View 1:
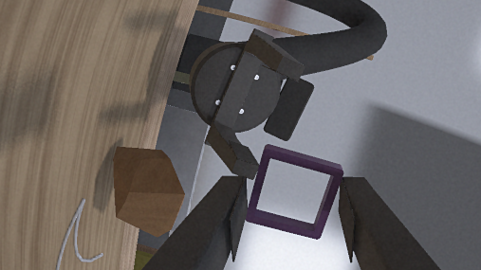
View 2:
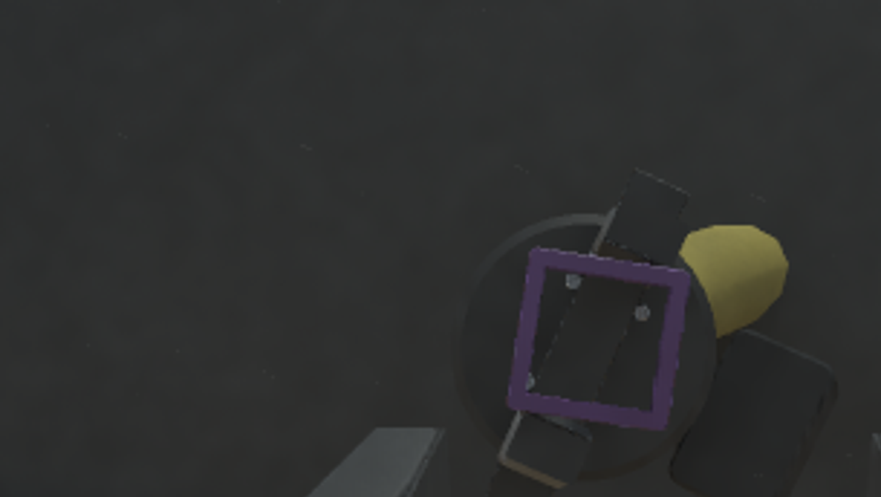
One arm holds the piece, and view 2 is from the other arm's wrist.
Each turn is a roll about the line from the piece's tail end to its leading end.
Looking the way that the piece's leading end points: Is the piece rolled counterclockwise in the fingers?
No
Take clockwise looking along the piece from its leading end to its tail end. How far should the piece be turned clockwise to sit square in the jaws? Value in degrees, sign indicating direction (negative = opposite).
16
